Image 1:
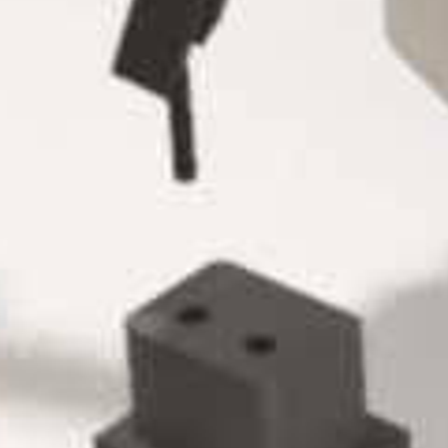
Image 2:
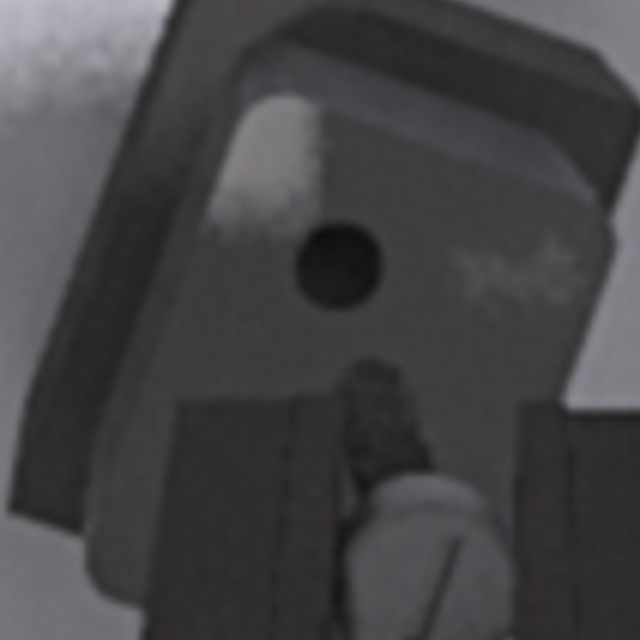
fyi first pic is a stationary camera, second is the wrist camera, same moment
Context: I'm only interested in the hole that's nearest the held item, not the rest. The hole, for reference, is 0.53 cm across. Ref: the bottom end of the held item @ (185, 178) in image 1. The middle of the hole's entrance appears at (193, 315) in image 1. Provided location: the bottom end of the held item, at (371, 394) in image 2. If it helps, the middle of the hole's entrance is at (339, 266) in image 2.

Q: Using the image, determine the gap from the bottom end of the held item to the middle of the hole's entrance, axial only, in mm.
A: 24.7 mm
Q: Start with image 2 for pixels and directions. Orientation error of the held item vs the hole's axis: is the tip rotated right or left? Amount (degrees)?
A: Left, 0.4 degrees
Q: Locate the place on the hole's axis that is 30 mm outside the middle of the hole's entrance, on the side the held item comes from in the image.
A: (376, 413)
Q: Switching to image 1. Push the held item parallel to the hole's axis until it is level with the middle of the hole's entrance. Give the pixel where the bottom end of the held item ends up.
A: (196, 315)
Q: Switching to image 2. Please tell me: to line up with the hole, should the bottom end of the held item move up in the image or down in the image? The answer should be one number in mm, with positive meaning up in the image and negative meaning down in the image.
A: 0.6
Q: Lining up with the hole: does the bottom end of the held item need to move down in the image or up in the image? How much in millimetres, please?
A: Up, 0.6 mm
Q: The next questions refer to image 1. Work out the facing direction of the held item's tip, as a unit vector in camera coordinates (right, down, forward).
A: [-0.01, 0.81, 0.59]
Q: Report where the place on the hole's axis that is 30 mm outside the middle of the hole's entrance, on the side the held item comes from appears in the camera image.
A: (179, 147)
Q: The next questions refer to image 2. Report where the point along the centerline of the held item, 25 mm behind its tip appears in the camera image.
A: (418, 559)
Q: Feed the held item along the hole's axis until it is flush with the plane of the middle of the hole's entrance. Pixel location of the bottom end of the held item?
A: (341, 276)
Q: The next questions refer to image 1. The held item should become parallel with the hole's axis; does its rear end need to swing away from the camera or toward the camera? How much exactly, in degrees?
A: Toward, 0.5 degrees
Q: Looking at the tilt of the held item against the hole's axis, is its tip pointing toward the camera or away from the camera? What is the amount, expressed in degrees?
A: Toward, 0.5 degrees
